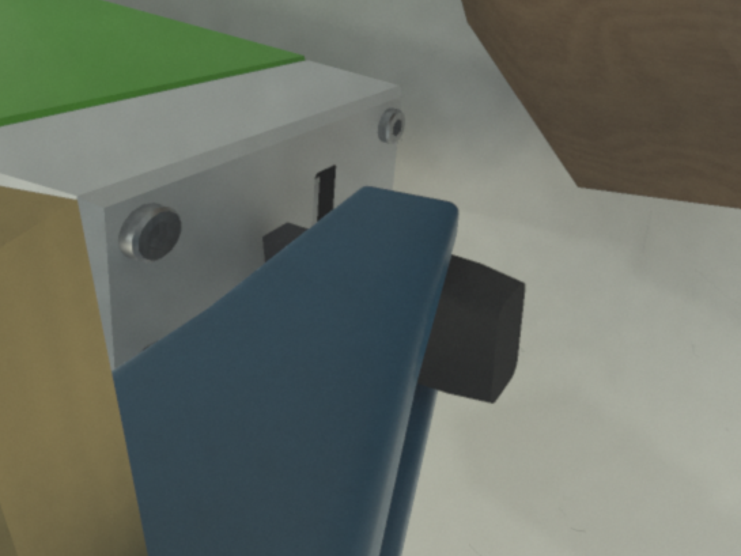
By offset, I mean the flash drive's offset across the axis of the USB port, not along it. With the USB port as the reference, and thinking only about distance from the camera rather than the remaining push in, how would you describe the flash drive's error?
Closer to the camera than the target
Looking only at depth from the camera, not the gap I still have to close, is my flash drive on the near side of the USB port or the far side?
It's on the near side.
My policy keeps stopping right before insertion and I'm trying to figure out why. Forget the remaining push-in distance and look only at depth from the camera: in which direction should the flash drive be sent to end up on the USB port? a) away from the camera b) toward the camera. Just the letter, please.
a
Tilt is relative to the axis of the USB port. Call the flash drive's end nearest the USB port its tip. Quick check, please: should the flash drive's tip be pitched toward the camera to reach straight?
Yes
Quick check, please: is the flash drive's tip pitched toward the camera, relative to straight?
No
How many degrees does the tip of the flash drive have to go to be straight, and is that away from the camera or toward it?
5°, toward the camera
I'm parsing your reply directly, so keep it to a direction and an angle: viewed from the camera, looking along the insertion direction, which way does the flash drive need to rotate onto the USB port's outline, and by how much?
clockwise 6°
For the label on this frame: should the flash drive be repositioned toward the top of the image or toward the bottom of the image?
Top
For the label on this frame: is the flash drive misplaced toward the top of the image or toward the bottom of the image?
Bottom
